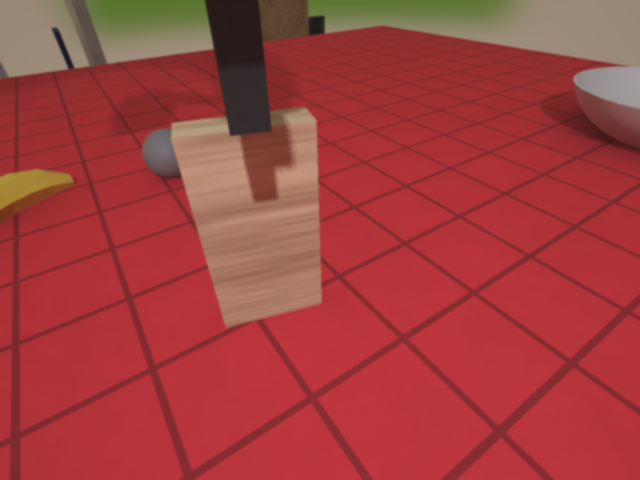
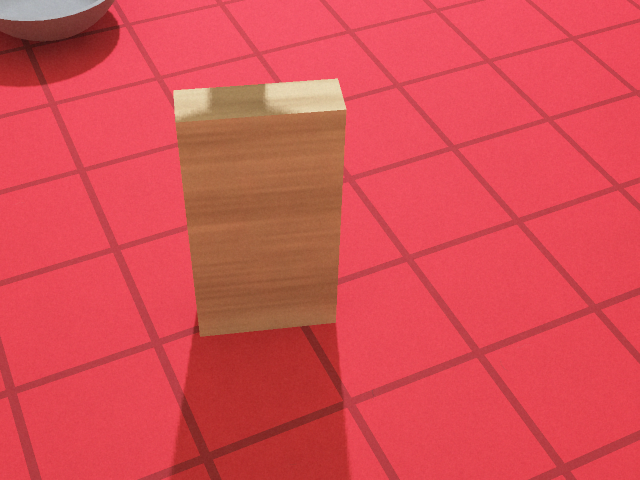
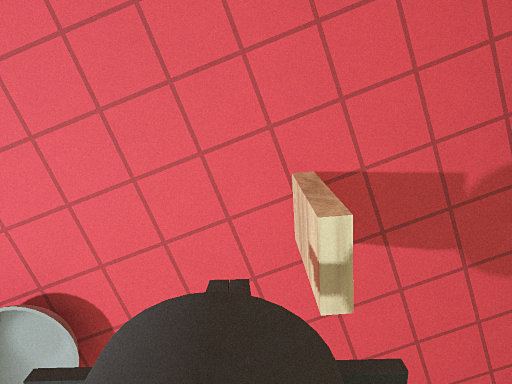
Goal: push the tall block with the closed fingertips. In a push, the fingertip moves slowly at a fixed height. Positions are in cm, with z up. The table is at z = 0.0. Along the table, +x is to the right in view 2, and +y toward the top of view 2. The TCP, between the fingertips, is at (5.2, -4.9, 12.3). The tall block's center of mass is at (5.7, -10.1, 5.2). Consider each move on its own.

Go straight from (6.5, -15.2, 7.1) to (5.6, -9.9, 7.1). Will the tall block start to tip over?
Yes

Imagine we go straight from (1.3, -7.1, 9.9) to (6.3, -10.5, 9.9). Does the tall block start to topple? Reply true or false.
true

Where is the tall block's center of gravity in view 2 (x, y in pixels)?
(263, 218)
